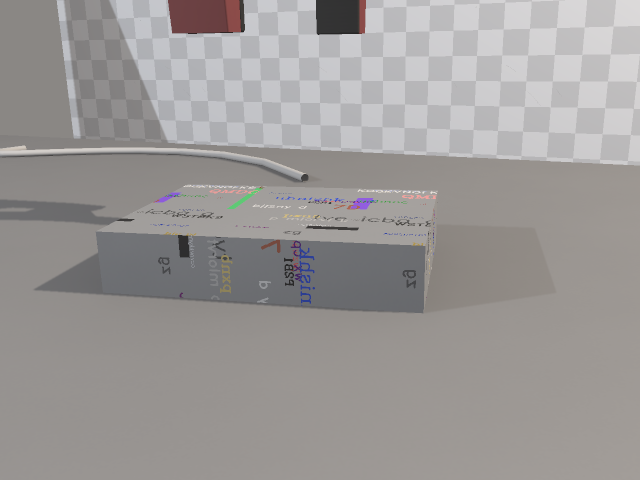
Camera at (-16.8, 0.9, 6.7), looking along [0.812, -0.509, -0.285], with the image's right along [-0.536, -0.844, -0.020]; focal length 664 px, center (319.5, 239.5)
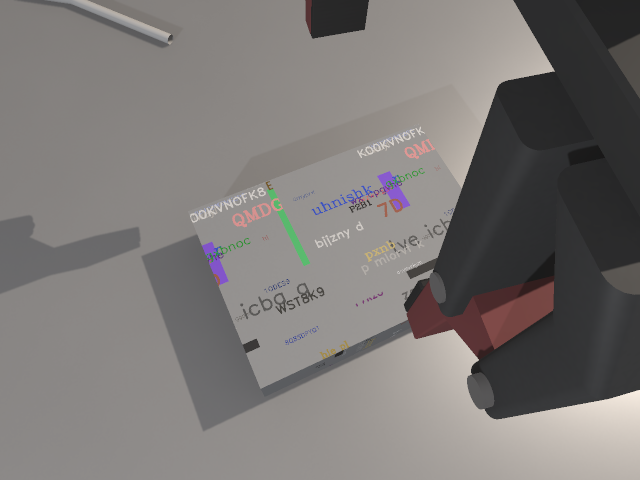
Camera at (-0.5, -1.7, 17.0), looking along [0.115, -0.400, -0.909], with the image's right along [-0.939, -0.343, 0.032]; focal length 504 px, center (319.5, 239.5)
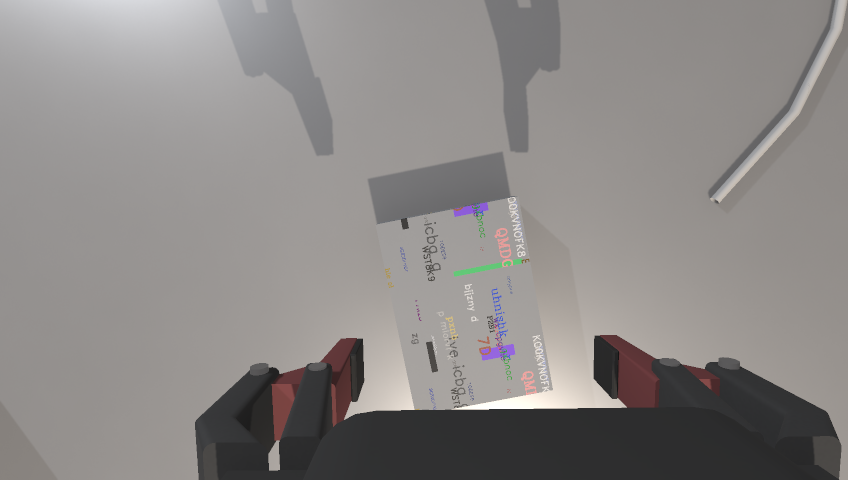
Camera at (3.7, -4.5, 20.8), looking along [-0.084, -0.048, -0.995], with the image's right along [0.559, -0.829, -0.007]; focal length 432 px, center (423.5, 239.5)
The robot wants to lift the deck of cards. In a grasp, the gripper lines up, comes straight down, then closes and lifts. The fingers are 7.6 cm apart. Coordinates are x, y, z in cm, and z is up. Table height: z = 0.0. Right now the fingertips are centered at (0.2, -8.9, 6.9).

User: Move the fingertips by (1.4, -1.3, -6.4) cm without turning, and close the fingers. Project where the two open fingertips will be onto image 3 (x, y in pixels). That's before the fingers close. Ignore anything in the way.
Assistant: (421, 302) and (581, 300)

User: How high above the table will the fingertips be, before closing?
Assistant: 0.5 cm

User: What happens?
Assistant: A finger hits the deck of cards on the way in.
